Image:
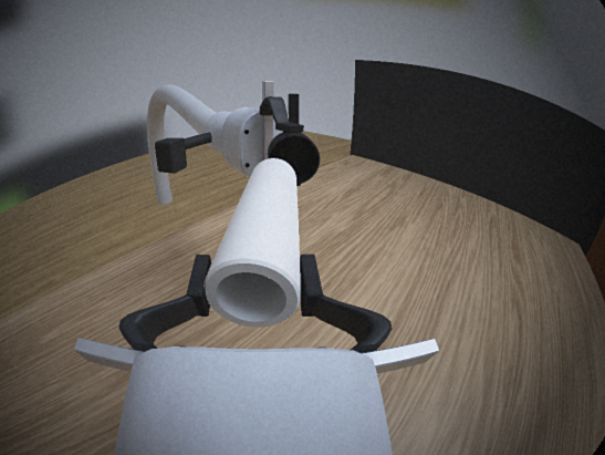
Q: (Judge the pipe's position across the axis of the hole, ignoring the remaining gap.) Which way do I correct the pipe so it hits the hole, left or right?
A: right

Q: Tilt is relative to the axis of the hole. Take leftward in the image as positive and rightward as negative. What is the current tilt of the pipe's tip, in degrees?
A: -6°

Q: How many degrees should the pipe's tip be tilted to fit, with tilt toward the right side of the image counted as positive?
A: -6°

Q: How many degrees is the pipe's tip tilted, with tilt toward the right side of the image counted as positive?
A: 6°

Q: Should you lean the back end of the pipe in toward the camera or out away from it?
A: away

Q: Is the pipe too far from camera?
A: Yes

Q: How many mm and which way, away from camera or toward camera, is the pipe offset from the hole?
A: 8.8 mm away from the camera.
